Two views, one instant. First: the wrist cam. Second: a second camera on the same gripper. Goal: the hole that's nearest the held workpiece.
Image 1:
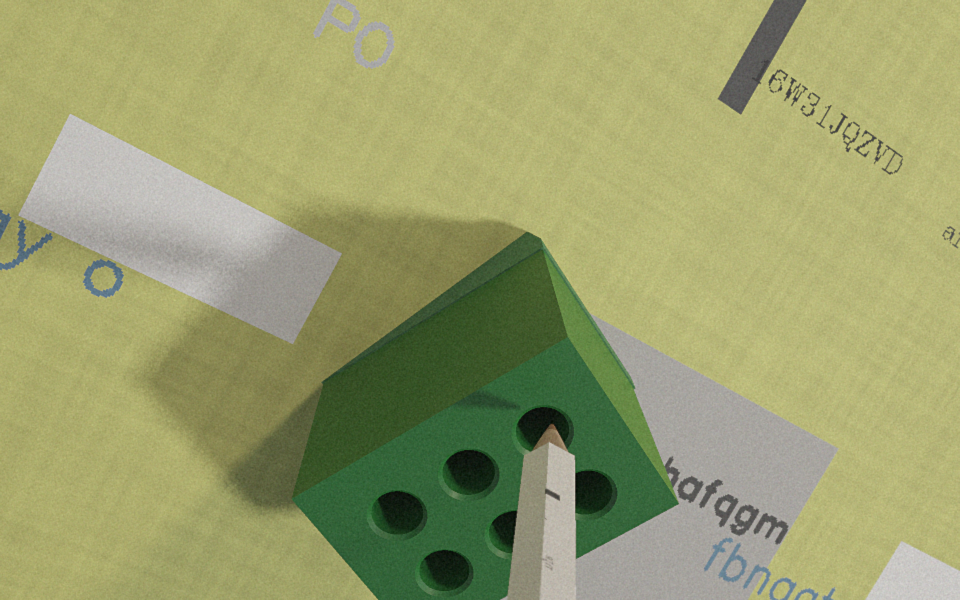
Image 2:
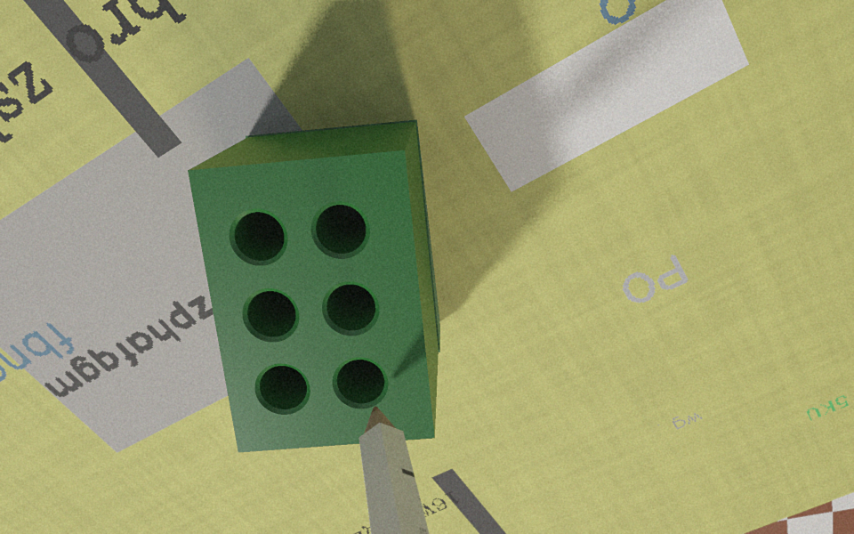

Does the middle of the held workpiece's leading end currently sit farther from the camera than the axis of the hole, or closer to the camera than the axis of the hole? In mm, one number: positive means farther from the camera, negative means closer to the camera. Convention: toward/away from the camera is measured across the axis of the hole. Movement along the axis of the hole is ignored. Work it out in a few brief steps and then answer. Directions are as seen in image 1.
Image 1: leading end at (551, 426), hole at (542, 432)
Image 2: leading end at (375, 408), hole at (360, 383)
Let g be the gap along the axis, d the offset away from image 1's camera, and s the offset to the right in image 1
s ≈ 1.8 mm
In image 1 it looks -0.8 mm out along the axis: 0.51 g + 0.86 d - 0.01 s = -0.8
In image 2 it looks 4.1 mm across the axis (right is positive): -1.0 d - 0.03 s = 4.1
Solving: g = 5.5 mm, d = -4.2 mm
Final answer: -4.2
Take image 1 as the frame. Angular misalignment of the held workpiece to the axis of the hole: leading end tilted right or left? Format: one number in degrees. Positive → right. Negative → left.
6
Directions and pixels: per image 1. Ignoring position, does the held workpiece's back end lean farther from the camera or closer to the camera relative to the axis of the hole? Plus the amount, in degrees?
closer, 8 deg
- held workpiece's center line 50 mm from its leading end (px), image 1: (543, 585)
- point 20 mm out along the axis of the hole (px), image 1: (554, 495)
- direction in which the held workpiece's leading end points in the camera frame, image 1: [0.10, -0.26, 0.96]
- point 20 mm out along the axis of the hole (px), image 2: (348, 429)
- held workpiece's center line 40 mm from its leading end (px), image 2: (394, 512)
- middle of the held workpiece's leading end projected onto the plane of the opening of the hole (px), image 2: (377, 396)
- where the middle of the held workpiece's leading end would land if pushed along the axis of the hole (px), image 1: (548, 411)
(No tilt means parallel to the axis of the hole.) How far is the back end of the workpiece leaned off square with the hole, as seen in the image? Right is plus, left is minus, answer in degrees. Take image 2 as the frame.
8°
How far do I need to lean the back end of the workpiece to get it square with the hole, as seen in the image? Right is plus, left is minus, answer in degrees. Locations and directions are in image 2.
-8°
